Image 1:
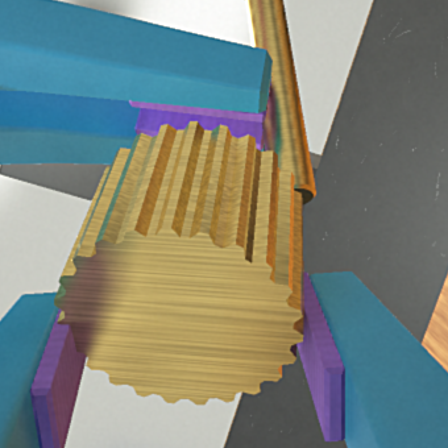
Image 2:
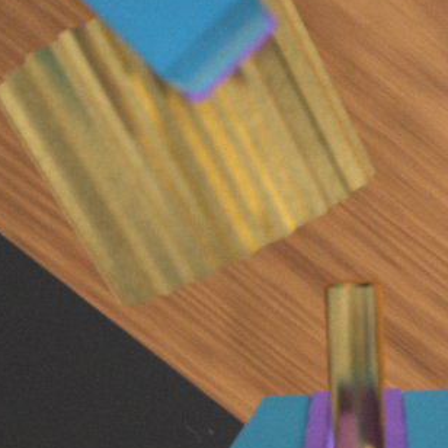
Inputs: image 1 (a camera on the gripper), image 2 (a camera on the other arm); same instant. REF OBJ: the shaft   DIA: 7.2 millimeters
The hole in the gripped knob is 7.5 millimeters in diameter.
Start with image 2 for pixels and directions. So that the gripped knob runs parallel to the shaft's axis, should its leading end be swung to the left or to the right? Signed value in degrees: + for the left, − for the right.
25
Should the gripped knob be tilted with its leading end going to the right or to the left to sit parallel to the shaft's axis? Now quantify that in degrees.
25 deg left
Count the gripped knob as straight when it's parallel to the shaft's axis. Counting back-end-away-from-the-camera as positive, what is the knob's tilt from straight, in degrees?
-8 degrees
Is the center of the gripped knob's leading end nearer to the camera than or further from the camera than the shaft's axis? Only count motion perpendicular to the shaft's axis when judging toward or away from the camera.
Nearer
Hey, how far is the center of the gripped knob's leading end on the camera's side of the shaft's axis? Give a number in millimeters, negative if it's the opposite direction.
14.2
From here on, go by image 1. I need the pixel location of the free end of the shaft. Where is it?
(294, 197)
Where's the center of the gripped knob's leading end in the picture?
(200, 210)
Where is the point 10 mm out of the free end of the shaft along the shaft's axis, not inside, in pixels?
(302, 254)
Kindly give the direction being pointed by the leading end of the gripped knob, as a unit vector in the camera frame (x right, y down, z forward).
[0.12, -0.58, 0.81]
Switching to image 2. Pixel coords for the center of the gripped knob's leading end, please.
(249, 234)
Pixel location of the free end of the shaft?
(352, 281)
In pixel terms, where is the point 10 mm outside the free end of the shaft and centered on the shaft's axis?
(349, 200)
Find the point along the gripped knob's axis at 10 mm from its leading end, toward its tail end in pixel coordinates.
(201, 146)
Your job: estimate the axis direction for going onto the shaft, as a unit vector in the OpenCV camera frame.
[0.04, 1.00, 0.09]
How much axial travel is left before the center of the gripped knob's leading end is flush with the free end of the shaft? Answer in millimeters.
6.5 mm
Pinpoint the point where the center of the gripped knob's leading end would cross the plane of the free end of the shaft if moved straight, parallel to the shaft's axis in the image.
(252, 297)
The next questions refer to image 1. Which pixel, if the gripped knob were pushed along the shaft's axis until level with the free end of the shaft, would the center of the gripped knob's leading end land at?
(197, 171)
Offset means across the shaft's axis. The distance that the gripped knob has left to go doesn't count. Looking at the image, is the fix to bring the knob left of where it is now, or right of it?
The fix is to bring it right.
